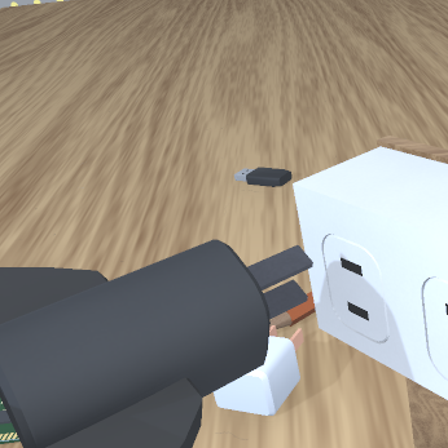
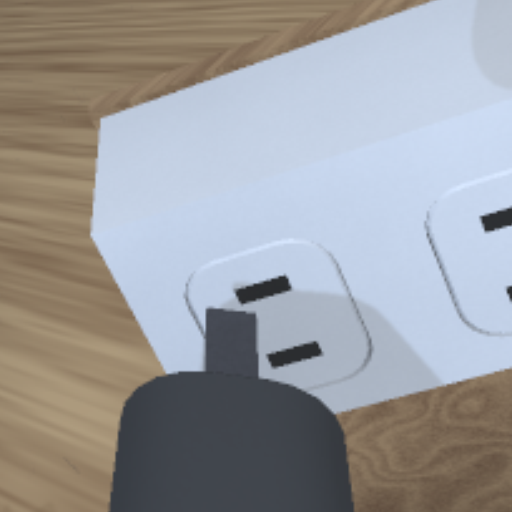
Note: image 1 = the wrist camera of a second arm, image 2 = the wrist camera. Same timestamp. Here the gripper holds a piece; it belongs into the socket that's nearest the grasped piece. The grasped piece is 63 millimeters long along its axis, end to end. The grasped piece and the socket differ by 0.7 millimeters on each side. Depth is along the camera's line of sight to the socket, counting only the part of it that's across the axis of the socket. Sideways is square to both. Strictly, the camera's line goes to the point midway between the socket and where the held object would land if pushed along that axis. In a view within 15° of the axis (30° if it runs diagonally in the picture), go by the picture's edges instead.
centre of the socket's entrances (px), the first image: (354, 289)
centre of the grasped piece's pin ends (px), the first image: (303, 272)
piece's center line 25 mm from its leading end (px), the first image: (204, 319)
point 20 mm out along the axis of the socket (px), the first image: (287, 328)
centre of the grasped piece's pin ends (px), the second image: (227, 348)
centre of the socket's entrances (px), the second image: (279, 322)
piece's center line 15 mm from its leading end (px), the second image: (226, 450)
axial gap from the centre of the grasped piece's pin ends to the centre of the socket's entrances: 9.6 mm
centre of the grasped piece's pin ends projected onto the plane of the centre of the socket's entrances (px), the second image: (221, 296)
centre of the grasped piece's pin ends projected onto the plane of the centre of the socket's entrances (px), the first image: (335, 256)
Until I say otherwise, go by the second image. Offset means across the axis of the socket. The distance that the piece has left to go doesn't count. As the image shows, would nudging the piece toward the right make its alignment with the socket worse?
No
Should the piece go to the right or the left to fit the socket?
It should go to the right.
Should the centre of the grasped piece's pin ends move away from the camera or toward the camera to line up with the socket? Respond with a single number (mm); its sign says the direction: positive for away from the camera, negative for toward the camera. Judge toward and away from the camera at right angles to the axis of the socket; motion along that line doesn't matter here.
5.7
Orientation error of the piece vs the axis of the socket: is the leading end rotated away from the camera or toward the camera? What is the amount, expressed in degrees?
1.2 degrees toward
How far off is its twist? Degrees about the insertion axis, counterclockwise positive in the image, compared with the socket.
-25.5
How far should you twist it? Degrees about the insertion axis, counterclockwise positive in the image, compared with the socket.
+25.5
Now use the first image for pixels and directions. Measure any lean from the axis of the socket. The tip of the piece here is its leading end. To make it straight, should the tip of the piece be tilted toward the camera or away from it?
The tip should be tilted 4.0° away from the camera.
